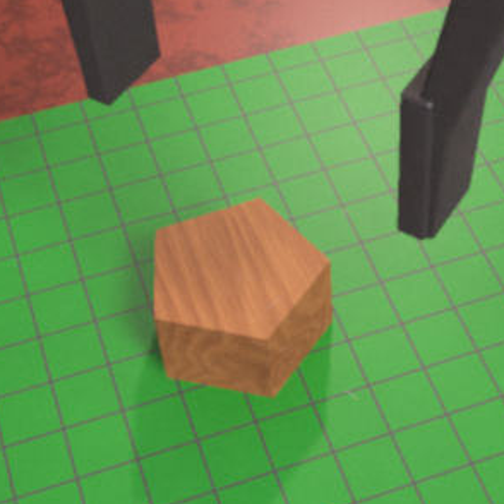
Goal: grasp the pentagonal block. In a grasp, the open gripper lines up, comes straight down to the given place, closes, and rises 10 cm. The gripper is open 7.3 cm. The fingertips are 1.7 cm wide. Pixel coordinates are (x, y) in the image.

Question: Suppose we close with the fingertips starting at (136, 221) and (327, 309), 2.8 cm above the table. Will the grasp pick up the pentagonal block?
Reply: Yes
